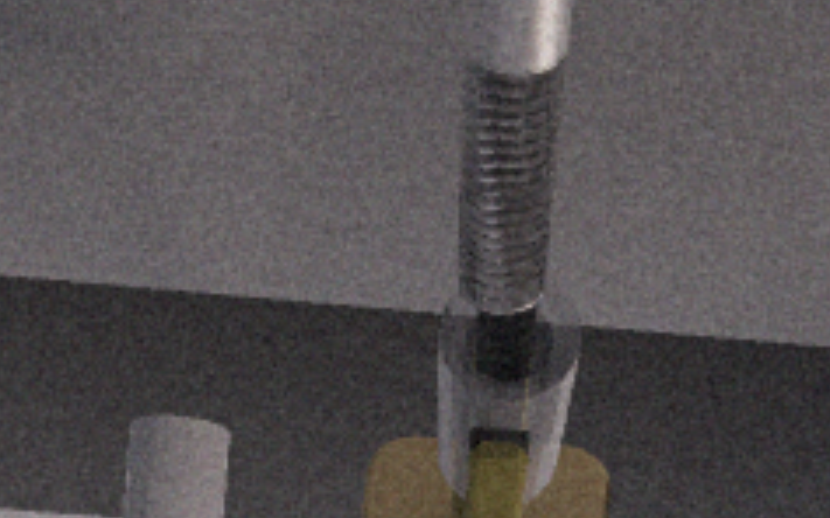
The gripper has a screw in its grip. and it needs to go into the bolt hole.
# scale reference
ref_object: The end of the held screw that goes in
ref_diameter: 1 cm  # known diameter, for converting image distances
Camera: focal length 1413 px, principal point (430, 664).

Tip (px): (501, 285)
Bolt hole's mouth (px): (509, 334)
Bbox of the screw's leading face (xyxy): [457, 255, 544, 315]
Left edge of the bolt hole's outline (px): (464, 330)
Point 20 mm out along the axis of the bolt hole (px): (518, 250)
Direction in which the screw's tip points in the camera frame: [-0.01, 0.55, 0.84]

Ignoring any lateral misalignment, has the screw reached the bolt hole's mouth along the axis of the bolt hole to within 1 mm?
No
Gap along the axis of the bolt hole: 23.2 mm
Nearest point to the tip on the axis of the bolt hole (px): (519, 234)
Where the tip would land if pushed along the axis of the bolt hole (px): (493, 379)

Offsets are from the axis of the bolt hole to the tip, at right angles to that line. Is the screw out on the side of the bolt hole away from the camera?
No

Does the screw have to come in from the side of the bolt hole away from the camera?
No

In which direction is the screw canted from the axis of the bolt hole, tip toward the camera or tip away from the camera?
Toward

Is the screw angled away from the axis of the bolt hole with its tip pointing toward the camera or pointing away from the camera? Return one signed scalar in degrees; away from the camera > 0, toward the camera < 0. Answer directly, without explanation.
-19
